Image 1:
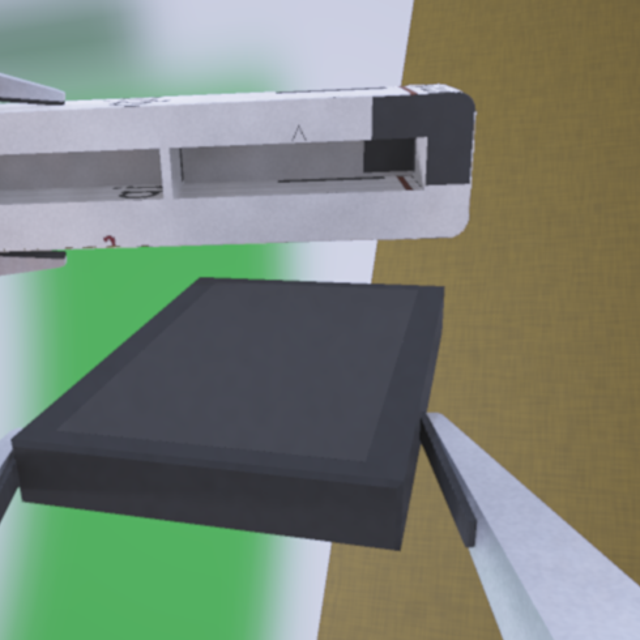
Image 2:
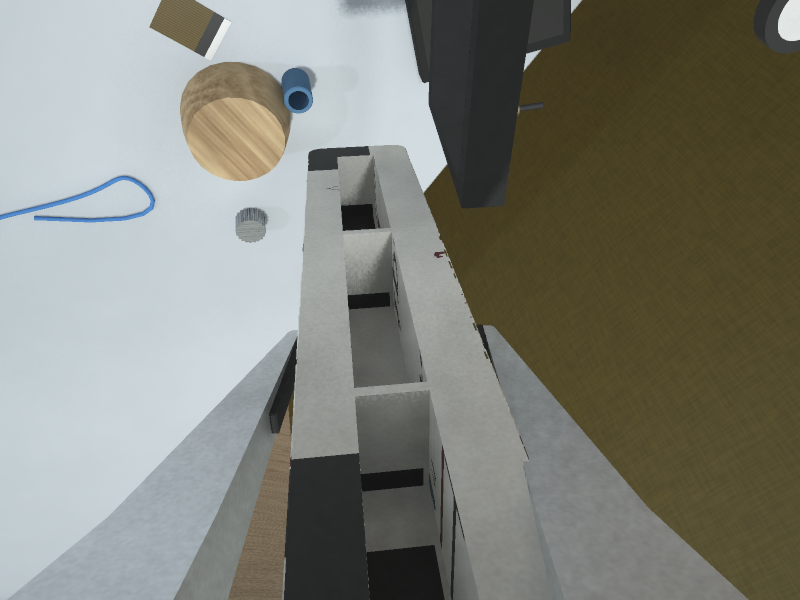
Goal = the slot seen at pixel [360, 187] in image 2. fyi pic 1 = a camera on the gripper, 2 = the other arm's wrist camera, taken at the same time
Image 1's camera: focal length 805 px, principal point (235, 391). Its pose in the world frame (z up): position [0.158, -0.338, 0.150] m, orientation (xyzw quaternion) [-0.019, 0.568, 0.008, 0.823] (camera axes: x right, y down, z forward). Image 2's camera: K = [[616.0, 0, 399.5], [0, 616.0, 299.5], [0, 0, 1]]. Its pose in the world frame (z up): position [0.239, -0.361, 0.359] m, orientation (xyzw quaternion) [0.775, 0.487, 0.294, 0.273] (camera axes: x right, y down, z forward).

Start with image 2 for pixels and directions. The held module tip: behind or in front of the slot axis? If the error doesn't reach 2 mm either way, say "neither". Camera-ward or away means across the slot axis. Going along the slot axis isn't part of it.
Behind

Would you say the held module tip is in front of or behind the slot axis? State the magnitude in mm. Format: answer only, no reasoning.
Behind, 8.6 mm

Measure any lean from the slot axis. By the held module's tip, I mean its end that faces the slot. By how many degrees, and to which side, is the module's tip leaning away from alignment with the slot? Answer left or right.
2 degrees, left

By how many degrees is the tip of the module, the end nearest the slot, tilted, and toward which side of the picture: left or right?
2° to the left

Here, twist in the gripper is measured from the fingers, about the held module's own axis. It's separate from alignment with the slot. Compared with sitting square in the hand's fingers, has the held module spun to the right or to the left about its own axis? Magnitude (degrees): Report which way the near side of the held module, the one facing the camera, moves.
0°

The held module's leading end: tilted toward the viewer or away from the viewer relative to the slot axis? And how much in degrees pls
Away, 13°

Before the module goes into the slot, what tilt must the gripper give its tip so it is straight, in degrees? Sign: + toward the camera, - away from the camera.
+13°
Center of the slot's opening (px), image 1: (296, 169)
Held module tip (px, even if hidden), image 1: (317, 302)
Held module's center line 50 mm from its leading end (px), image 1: (267, 380)
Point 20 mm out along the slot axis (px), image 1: (297, 183)
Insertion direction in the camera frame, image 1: [0.07, -0.41, 0.91]
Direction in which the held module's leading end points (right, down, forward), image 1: [0.29, -0.40, 0.87]
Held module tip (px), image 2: (461, 151)
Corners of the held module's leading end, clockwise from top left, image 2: (430, 107), (460, 105), (500, 206), (463, 208)
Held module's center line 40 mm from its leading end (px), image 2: (472, 14)
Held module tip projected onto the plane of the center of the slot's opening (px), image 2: (460, 176)
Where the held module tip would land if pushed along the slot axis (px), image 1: (317, 293)

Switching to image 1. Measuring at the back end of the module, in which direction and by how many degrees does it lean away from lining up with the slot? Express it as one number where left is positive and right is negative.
+13°

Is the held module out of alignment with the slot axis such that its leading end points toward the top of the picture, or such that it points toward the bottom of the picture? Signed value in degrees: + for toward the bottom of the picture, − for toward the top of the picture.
-1
